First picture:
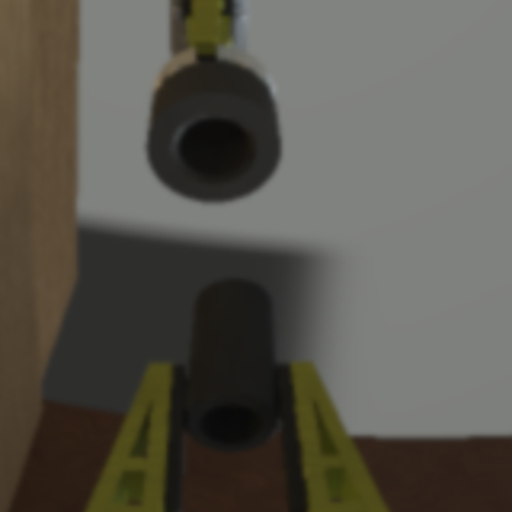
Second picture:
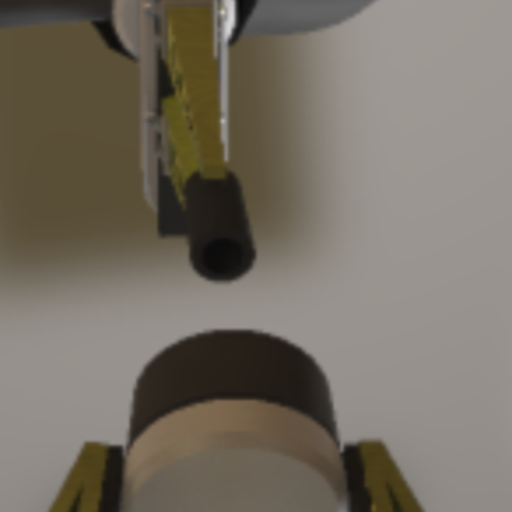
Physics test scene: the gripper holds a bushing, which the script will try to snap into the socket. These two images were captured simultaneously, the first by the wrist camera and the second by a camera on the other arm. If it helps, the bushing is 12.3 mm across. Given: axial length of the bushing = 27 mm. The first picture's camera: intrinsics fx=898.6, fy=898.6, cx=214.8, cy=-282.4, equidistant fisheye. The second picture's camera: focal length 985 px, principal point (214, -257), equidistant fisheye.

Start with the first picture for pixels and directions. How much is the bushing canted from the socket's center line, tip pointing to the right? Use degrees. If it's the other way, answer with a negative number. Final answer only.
2.0
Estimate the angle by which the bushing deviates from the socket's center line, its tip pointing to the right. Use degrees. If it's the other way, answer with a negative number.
2.0
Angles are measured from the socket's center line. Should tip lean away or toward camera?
toward
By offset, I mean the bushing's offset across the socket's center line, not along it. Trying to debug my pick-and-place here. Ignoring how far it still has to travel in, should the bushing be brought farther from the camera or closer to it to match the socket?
Farther
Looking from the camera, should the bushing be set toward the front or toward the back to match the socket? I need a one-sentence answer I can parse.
It should be set toward the back.
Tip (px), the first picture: (234, 308)
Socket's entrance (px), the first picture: (214, 150)
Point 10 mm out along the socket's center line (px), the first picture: (214, 176)
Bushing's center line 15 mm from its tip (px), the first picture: (232, 369)
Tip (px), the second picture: (222, 256)
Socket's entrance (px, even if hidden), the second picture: (231, 405)
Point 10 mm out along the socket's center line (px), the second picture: (230, 365)
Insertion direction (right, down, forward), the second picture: [0.00, 0.00, -1.00]
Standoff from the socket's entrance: 50.0 mm
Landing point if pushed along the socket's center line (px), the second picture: (225, 420)
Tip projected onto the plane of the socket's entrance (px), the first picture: (228, 146)
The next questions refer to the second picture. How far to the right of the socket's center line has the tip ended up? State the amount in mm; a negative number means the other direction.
-0.9
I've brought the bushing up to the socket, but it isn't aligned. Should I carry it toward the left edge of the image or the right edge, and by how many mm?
The right edge, 0.9 mm
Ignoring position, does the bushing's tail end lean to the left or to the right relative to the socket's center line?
Left
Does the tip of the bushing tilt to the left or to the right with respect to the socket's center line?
Right
